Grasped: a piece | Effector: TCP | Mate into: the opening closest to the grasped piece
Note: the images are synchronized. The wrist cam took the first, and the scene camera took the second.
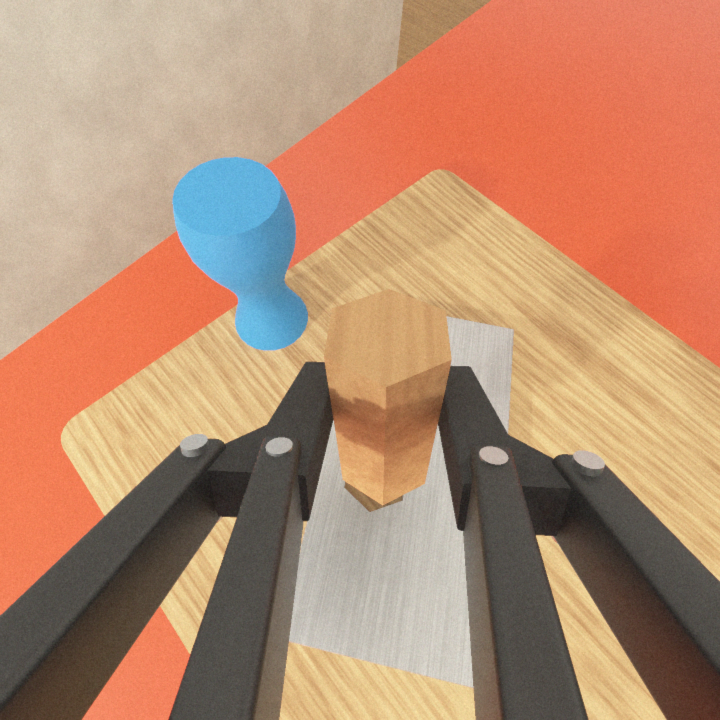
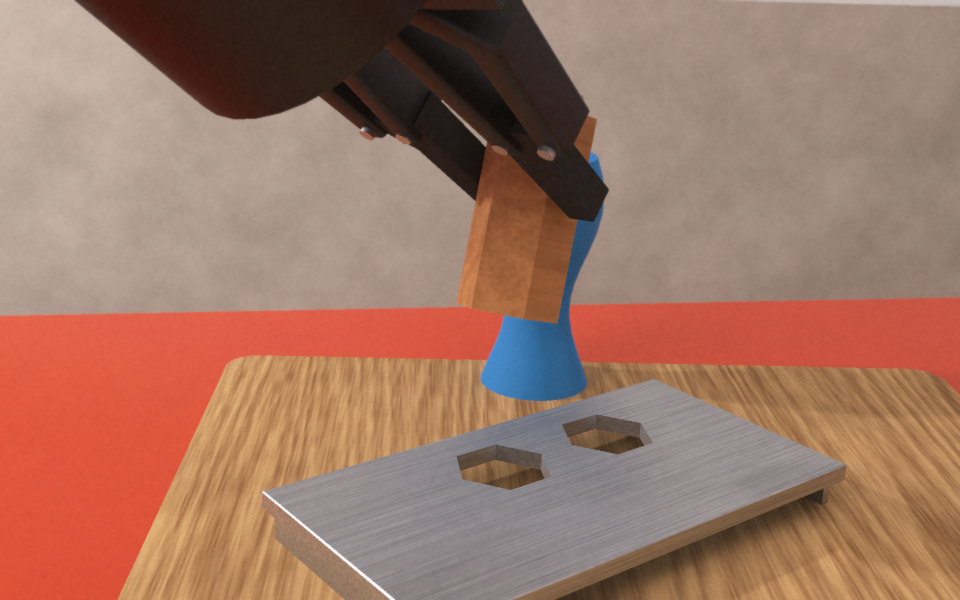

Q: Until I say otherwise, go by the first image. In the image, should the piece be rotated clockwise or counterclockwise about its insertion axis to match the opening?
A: clockwise

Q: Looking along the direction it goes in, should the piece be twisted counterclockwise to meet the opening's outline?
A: No.

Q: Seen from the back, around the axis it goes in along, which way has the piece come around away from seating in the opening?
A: Counterclockwise

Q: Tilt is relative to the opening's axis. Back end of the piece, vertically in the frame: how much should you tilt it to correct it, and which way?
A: 18°, down

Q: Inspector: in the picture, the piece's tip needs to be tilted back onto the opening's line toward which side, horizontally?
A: Left

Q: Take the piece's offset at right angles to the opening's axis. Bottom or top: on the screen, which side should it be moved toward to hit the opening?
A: top

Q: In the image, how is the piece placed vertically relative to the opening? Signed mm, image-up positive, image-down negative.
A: -0.8 mm

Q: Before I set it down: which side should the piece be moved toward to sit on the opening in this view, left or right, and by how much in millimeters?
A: Right, 0.7 millimeters

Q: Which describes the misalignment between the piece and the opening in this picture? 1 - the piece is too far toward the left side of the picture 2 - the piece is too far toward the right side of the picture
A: 1
